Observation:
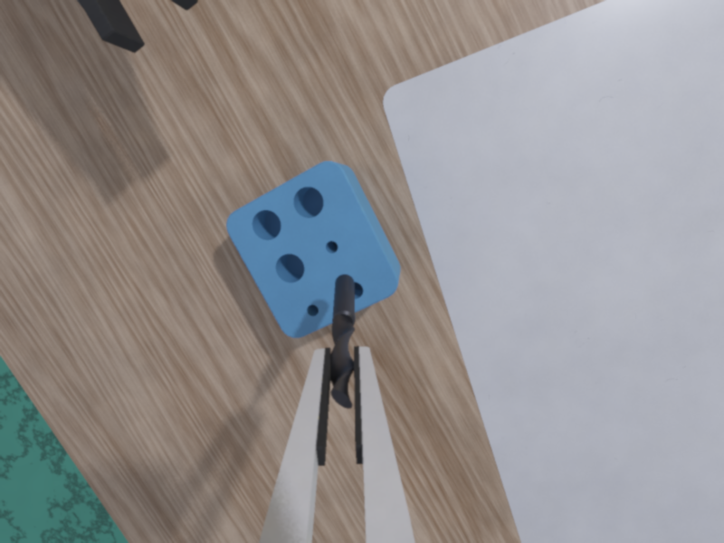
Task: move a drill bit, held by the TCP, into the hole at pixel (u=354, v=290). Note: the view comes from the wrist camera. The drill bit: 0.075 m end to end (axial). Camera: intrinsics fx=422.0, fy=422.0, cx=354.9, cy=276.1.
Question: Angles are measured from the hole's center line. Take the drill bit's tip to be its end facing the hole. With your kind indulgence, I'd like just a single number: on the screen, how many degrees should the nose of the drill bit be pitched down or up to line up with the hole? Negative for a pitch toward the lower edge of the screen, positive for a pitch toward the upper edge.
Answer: -13°
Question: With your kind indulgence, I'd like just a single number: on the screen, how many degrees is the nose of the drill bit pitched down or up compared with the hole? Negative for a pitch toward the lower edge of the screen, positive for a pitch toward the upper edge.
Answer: +13°
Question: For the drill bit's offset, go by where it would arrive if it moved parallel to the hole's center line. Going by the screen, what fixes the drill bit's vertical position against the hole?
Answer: Bring it lower
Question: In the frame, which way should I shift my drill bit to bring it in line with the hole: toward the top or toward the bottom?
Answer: bottom
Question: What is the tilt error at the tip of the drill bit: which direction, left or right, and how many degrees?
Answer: Left, 8°
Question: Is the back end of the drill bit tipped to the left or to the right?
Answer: right
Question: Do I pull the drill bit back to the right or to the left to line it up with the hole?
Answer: right
